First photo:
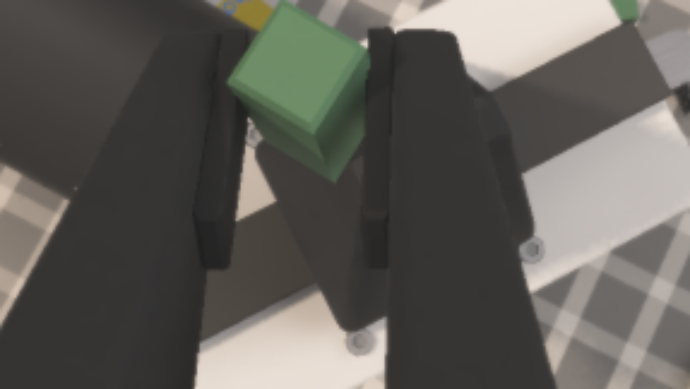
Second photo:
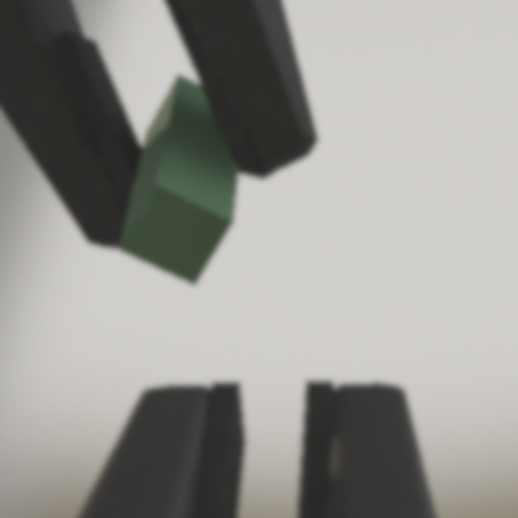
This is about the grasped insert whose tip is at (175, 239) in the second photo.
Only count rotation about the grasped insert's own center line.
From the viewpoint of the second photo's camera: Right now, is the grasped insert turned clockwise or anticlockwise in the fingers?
anticlockwise
